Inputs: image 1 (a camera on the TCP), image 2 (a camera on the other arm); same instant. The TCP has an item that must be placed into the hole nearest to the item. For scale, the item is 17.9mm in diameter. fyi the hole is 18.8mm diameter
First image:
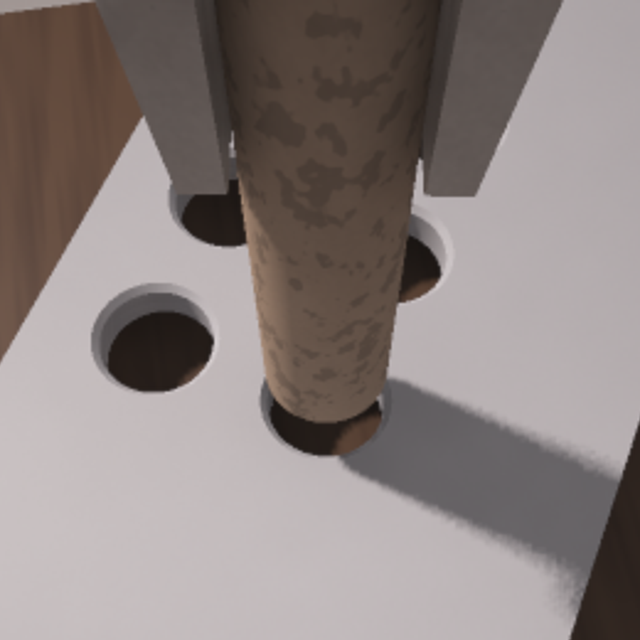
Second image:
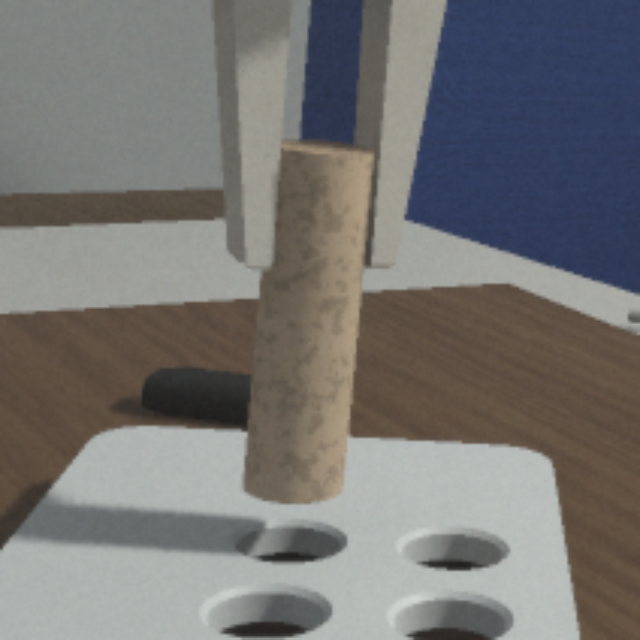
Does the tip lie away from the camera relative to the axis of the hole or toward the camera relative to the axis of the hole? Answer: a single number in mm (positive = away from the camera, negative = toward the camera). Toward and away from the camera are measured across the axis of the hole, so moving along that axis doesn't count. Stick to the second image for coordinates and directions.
0.4
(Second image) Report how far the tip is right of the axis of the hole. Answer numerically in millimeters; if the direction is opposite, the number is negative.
-0.1
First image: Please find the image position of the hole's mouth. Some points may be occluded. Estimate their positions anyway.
(325, 399)
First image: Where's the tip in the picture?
(326, 367)
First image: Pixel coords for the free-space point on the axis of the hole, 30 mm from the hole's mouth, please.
(328, 273)
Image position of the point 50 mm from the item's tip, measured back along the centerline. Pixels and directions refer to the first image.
(327, 31)
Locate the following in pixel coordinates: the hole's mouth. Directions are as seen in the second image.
(289, 540)
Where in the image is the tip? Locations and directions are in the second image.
(293, 486)
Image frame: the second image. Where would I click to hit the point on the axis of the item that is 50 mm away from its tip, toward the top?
(317, 217)
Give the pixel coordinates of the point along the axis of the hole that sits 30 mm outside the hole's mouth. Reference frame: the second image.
(302, 380)
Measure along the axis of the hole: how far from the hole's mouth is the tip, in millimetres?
10.1 mm
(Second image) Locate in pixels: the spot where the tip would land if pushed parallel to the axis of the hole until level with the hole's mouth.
(289, 539)
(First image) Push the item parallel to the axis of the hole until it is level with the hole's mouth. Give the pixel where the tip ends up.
(325, 401)
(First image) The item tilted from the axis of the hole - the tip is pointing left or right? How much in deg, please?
0°
